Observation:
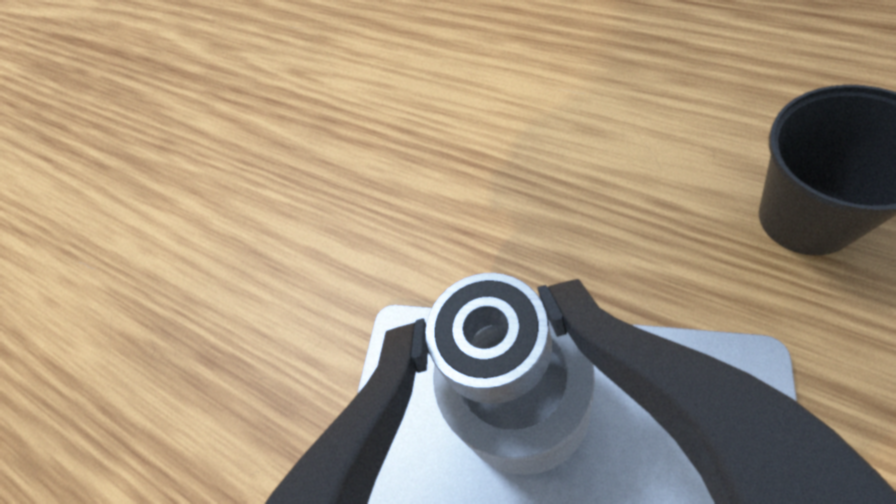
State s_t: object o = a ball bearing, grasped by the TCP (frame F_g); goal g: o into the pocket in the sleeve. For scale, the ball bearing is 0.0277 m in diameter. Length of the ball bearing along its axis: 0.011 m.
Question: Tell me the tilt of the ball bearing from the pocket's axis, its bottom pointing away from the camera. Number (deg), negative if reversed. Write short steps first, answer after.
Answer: If it were straight, the ball bearing would be seen about 20° from end-on
It's seen about 23° from end-on
Its rear end leans 23 - 20 = 3° farther from the camera, so its bottom points closer to the camera
So: -3

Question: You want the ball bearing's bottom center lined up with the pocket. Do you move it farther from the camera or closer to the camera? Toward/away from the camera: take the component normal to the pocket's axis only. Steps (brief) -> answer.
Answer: Bottom at [493, 345], pocket at [511, 372]
Gap along the axis ≈ 14.0 mm
Pushed straight in, it lands at [499, 363]
Its miss has a component of 12.8 px farther from the camera
Scale that way ≈ 3.78 px/mm
Offset = 12.8 / 3.78 = 3.4 mm
So: closer
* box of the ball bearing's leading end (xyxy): [437, 294, 551, 403]
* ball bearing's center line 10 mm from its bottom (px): [486, 329]
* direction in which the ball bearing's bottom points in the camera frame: [0.22, 0.52, 0.83]
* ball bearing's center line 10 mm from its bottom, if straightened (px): [487, 330]
